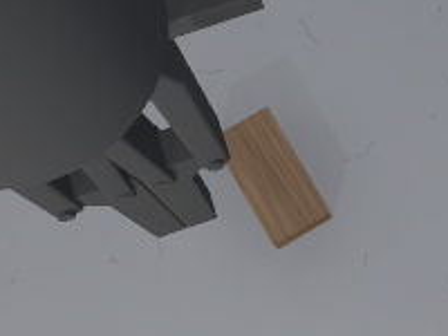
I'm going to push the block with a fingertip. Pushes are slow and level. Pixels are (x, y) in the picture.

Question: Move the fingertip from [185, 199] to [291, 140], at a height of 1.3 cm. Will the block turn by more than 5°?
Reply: Yes.
